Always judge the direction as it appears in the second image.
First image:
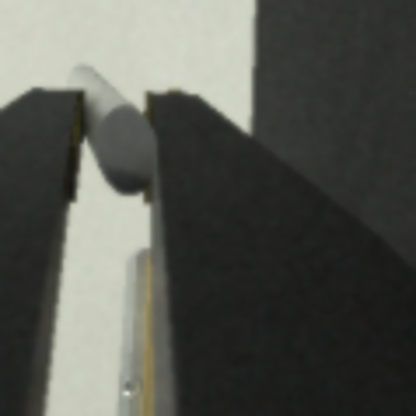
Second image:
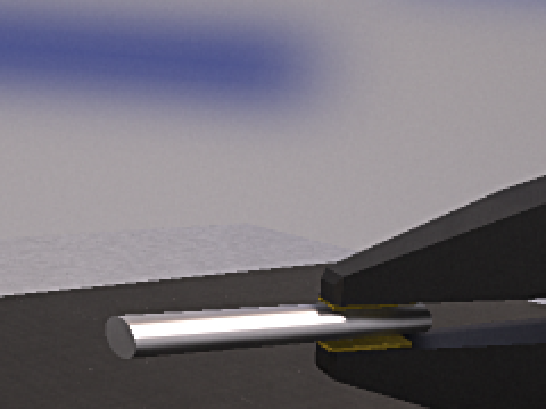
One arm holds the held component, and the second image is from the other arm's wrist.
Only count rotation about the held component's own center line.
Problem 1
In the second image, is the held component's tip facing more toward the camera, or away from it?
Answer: toward
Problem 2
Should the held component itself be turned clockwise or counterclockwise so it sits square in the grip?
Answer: counterclockwise
